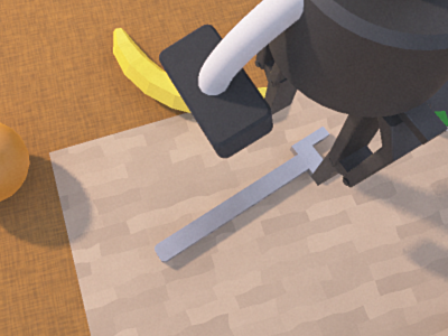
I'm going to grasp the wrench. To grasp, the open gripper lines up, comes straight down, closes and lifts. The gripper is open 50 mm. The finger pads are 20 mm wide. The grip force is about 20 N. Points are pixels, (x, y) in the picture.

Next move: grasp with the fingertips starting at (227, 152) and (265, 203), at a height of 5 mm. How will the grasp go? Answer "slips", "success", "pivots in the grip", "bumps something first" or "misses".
success
